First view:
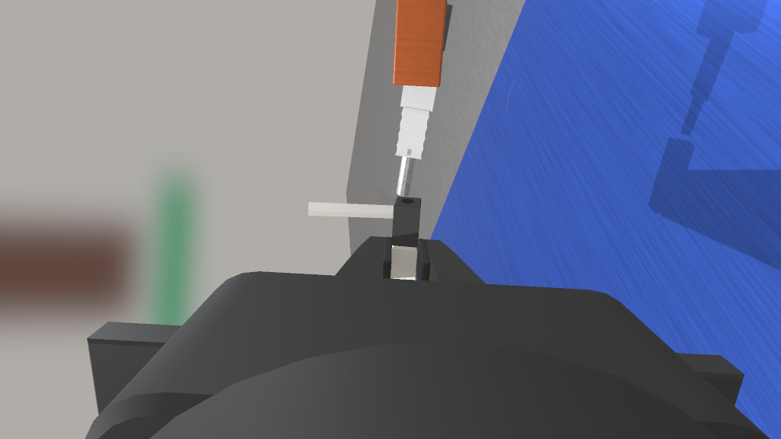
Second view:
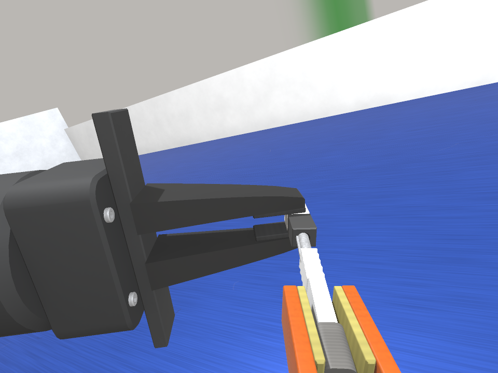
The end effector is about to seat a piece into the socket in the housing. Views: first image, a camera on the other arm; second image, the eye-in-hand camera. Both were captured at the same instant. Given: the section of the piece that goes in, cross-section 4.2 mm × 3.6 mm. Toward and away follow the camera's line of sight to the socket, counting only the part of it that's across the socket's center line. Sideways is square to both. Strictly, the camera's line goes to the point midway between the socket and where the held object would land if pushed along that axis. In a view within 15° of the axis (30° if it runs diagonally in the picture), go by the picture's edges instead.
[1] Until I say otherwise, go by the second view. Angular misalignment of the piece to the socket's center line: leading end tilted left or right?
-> Right
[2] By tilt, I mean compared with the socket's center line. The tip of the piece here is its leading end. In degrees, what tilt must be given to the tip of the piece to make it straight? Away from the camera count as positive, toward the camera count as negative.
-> +5°
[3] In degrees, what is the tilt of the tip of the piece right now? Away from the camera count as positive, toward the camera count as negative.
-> -5°
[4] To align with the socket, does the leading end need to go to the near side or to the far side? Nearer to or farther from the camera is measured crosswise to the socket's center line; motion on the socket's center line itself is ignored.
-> Far side
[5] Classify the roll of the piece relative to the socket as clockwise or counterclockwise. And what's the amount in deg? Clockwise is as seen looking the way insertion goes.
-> Clockwise, 1°
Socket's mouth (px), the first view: (408, 201)
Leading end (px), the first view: (402, 194)
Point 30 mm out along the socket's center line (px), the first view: (415, 92)
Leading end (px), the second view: (303, 236)
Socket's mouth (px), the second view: (304, 237)
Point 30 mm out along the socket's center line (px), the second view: (325, 295)
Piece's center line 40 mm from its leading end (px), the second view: (327, 341)
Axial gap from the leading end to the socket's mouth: 2 mm
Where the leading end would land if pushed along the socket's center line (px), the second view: (301, 233)
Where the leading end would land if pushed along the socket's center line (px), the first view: (402, 201)
